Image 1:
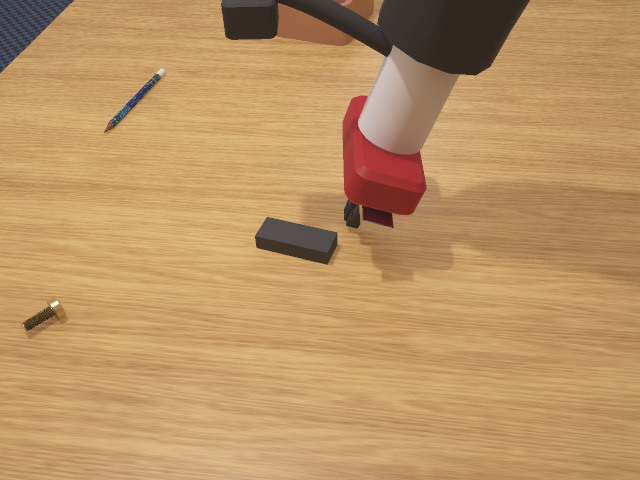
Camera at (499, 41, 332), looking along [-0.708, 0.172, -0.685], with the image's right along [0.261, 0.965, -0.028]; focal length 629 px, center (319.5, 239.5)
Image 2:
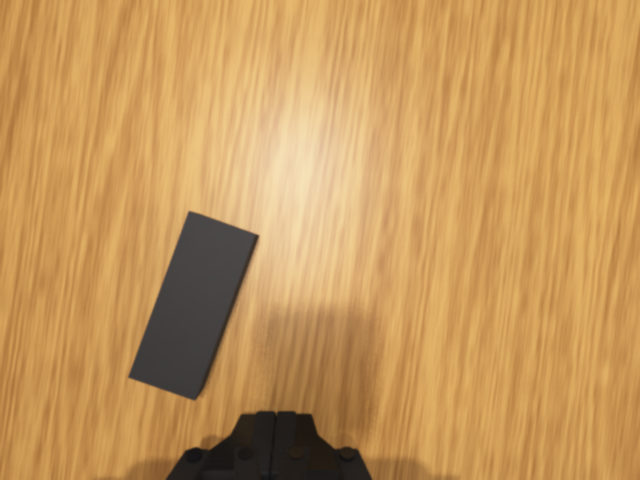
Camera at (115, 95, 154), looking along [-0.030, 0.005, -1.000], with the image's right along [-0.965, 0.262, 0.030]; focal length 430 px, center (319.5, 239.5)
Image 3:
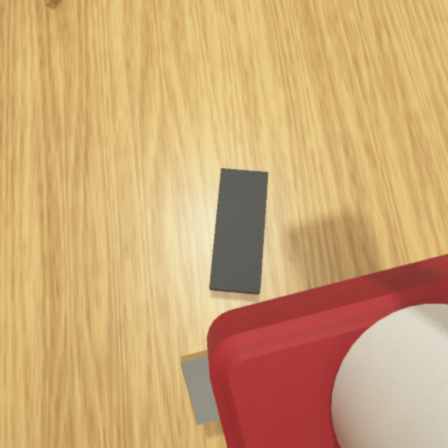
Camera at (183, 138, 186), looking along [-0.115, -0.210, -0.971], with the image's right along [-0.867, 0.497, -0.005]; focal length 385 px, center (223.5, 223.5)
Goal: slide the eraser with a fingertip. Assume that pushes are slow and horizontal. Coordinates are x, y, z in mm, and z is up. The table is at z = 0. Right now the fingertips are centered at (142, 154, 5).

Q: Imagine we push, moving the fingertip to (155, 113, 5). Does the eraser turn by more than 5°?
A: Yes.

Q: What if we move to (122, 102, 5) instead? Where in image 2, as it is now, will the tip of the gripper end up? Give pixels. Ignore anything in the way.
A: (291, 267)
